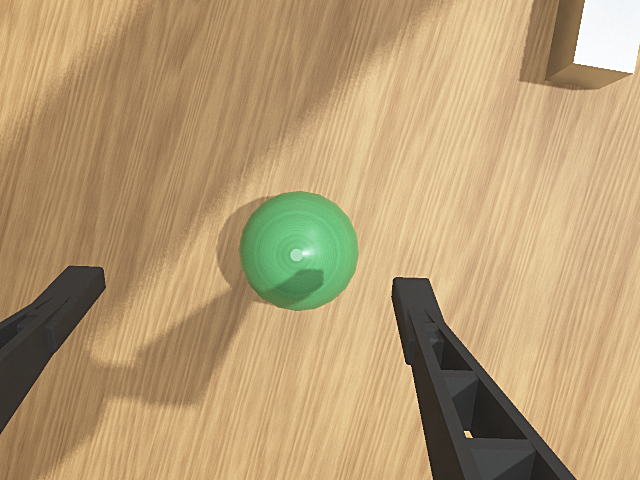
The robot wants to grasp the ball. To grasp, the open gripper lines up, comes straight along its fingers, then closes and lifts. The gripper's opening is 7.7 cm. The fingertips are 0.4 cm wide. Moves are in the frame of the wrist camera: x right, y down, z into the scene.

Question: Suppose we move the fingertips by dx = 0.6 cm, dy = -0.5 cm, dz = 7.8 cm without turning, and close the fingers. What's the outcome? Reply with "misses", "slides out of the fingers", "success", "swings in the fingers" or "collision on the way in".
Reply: success

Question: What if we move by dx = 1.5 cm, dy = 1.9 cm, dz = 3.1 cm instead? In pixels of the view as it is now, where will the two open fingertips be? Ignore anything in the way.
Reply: (186, 331) and (425, 339)

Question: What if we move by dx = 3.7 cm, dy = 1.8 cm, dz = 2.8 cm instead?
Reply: (256, 329) and (498, 337)

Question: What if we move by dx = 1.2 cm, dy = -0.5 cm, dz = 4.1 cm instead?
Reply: (186, 254) and (412, 262)

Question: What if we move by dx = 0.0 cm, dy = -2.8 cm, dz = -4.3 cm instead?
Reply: (22, 148) and (419, 162)
